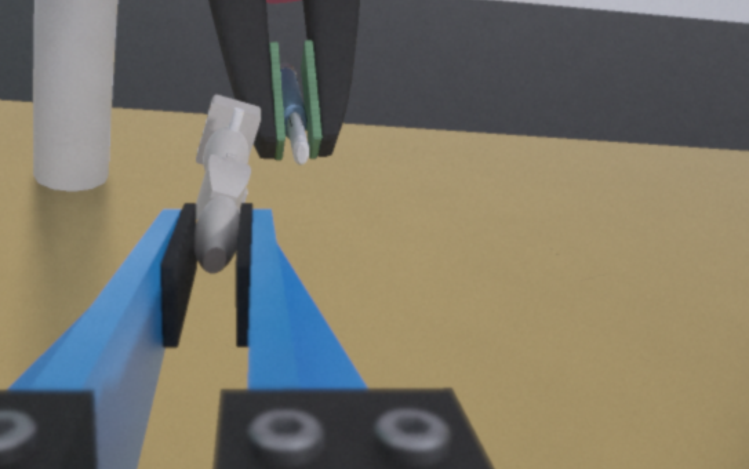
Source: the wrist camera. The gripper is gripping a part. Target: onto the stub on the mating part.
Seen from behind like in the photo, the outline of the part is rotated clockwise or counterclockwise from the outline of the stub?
clockwise
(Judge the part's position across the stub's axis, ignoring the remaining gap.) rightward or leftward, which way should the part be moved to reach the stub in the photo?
rightward
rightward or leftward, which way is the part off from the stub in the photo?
leftward
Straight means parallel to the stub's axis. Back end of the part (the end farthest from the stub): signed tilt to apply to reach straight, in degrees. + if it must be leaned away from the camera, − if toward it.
9°
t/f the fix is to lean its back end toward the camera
false
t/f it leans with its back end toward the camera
true
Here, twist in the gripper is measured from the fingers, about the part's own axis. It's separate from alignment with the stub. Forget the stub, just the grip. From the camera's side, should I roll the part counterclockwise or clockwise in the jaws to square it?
counterclockwise
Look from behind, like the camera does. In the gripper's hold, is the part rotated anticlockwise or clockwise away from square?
It's rotated clockwise by 17 degrees.
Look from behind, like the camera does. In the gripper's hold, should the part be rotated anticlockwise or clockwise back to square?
It should be rotated anticlockwise by 17 degrees.
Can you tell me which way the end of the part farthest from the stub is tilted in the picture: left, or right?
Left
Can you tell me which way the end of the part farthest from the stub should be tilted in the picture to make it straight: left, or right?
Right
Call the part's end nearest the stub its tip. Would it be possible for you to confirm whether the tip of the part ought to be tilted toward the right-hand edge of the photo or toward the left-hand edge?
It ought to be tilted toward the left-hand edge.
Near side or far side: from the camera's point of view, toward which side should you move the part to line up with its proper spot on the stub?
Far side
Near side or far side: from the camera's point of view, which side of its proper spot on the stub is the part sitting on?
Near side
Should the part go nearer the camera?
No
